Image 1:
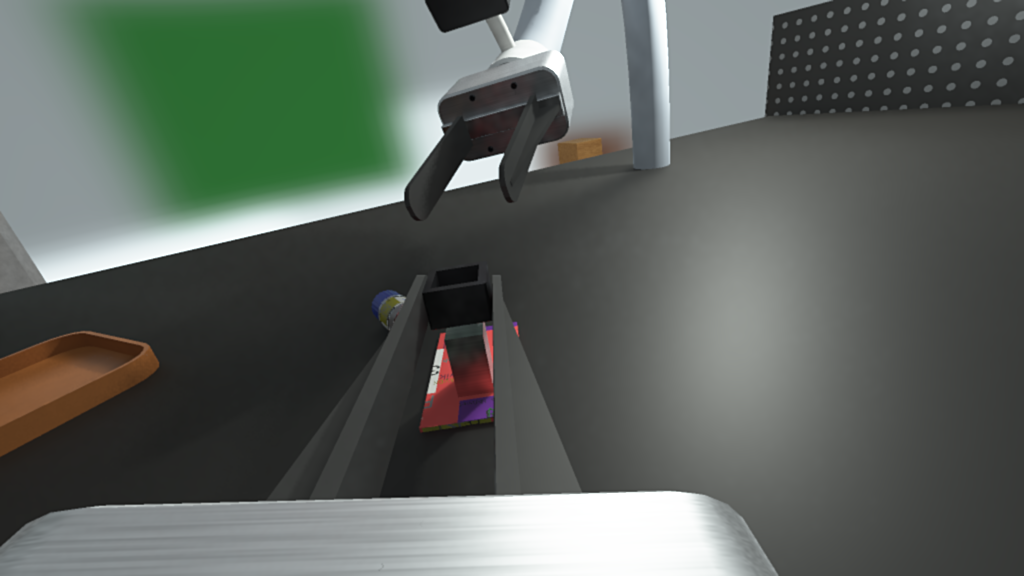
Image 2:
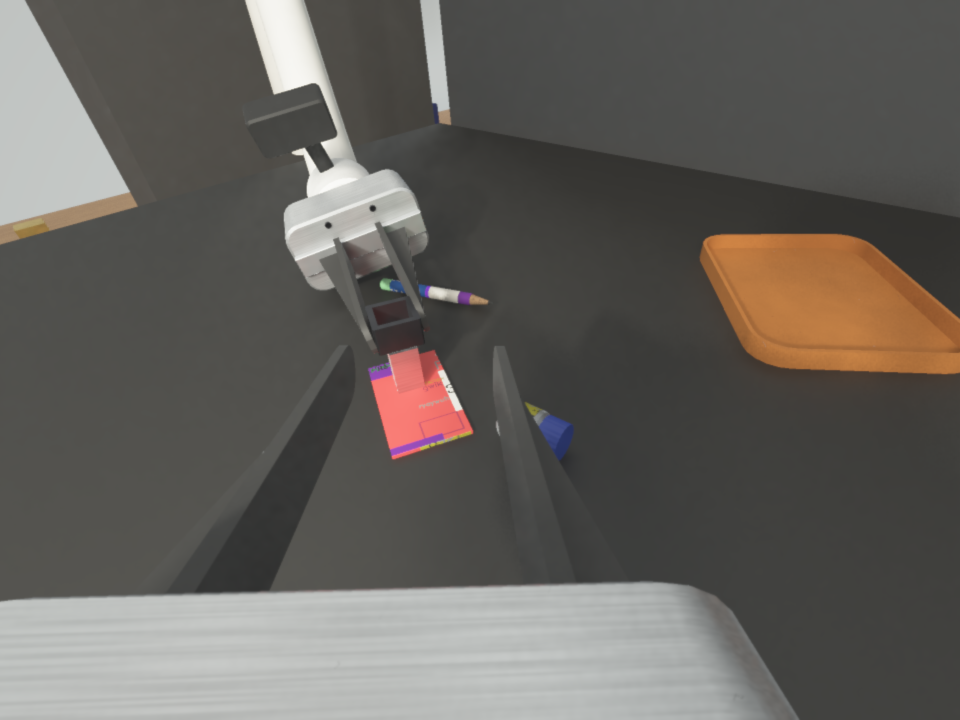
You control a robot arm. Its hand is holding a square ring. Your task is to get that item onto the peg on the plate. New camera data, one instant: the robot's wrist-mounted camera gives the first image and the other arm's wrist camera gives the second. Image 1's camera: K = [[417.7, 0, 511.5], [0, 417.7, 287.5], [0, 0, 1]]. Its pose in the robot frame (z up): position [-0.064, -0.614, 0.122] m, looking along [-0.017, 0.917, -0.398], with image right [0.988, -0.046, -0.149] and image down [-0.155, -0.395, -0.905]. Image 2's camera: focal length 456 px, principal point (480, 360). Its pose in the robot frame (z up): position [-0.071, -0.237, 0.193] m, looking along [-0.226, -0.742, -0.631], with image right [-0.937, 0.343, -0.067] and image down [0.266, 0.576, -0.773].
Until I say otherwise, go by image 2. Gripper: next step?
Shift the square ring 2.4 mm further from the camera. Then push it straight on.
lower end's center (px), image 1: (463, 311)
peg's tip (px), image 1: (464, 327)
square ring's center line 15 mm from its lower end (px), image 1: (456, 280)
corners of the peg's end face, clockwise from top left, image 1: (447, 321), (483, 316), (482, 334), (443, 340)
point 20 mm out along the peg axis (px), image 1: (455, 286)
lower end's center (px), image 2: (397, 337)
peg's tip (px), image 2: (400, 343)
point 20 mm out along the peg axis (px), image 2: (394, 315)
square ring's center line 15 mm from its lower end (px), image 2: (392, 315)
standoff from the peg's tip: 6.5 mm
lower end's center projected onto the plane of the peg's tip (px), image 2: (399, 346)
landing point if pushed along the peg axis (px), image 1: (466, 324)
